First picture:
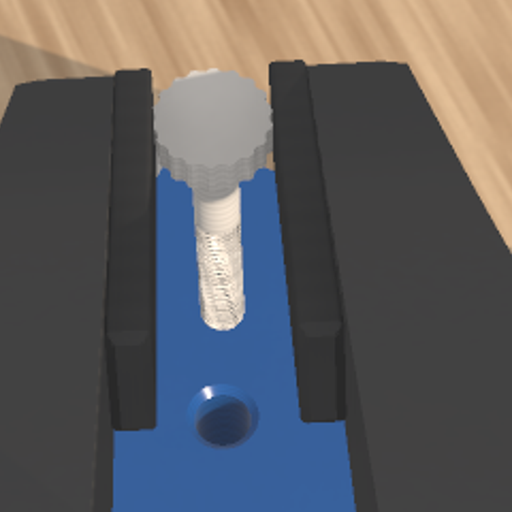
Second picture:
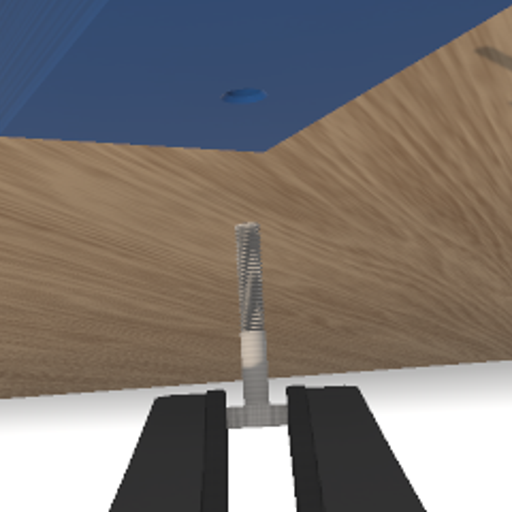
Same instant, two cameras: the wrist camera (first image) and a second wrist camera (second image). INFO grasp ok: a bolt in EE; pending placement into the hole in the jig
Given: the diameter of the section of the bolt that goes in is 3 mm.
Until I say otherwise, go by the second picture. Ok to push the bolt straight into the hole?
Yes. It's lined up and straight, so guide it straight in.
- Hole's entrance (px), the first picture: (222, 416)
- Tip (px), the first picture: (222, 312)
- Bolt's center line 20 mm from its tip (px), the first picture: (213, 147)
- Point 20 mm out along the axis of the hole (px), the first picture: (214, 277)
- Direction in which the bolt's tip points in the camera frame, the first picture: [0.09, 0.56, 0.83]
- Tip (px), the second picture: (247, 225)
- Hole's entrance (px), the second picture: (244, 96)
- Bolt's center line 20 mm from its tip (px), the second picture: (256, 399)
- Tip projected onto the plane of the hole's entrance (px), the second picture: (240, 97)
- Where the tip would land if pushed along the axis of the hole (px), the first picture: (227, 411)
